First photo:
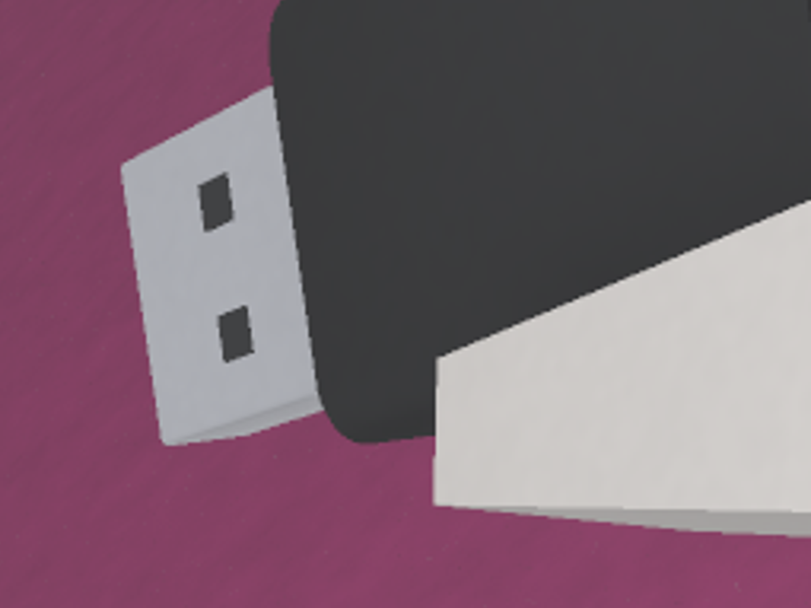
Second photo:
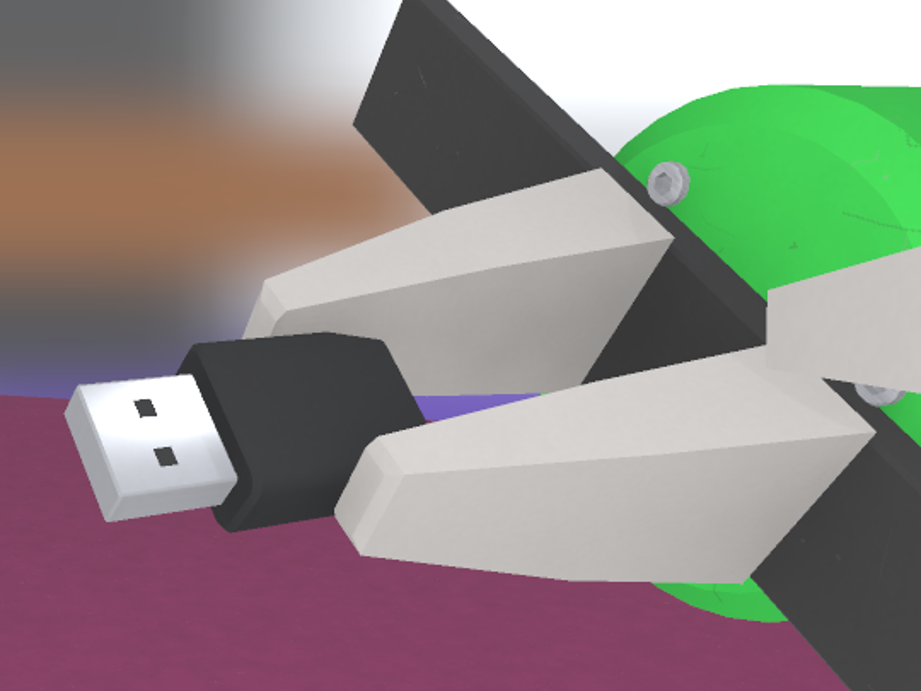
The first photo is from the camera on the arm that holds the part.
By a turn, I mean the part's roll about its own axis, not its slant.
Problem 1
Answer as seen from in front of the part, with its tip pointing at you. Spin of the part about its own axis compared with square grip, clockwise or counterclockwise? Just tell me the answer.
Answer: clockwise
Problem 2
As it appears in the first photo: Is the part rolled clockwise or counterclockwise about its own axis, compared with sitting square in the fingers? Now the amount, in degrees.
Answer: 12 degrees counterclockwise
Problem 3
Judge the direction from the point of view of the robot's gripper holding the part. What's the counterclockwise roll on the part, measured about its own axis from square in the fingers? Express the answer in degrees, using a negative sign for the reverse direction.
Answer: 12
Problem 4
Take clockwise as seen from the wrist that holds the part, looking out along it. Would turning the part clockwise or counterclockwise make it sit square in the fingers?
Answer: clockwise
